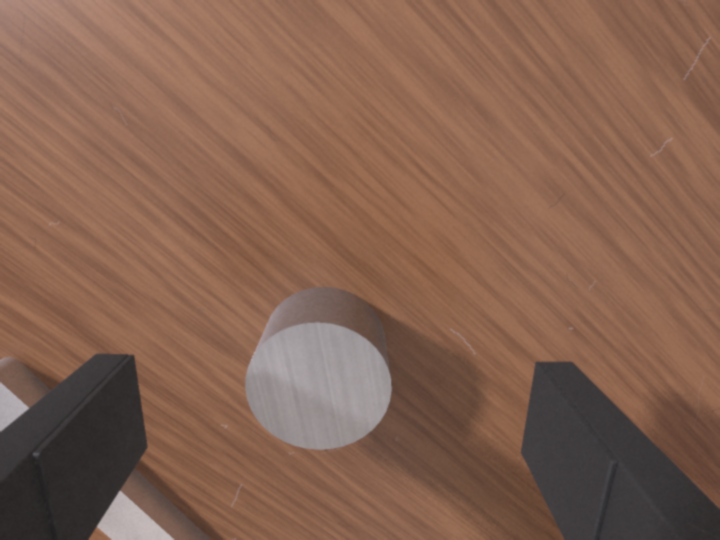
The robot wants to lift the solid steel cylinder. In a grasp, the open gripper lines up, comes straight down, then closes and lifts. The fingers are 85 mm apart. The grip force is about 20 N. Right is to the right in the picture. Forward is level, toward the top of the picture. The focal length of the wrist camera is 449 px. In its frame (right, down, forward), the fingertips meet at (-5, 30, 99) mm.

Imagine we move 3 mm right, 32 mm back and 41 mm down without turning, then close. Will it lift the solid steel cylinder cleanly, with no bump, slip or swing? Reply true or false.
false

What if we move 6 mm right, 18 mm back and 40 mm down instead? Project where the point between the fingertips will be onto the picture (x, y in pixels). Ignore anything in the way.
(360, 378)

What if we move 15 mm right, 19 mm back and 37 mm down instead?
(388, 386)

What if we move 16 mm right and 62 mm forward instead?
(420, 107)

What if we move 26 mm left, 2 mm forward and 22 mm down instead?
(242, 348)

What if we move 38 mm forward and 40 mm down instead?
(339, 202)

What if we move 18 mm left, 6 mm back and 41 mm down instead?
(283, 345)

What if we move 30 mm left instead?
(200, 406)
